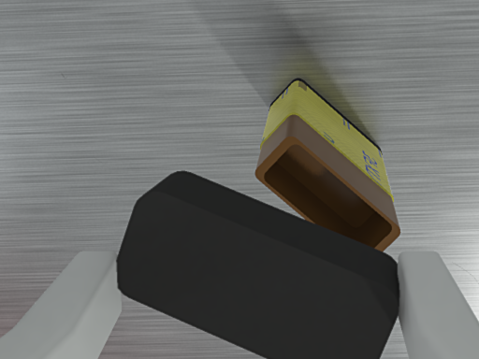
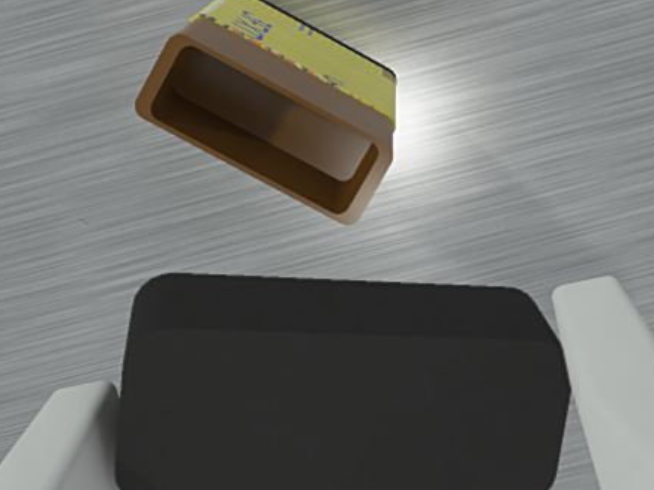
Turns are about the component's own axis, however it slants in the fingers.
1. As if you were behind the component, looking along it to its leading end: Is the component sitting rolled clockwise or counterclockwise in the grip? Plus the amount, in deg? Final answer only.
20° clockwise

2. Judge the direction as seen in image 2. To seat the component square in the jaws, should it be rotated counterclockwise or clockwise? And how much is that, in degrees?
20° counterclockwise

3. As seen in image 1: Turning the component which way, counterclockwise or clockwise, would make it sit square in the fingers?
counterclockwise

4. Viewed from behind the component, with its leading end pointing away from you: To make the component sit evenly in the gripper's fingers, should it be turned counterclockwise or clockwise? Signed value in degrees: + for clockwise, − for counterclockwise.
-20
